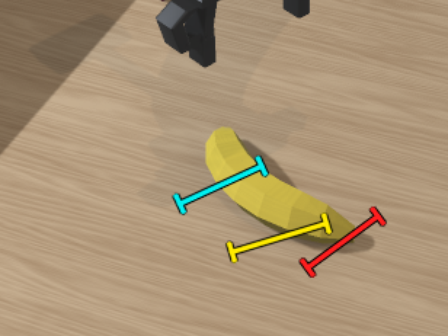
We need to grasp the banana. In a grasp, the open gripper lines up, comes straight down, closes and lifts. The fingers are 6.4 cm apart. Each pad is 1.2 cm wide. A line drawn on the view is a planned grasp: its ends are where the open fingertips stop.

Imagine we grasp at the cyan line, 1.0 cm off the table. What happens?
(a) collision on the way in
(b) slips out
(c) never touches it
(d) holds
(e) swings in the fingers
d
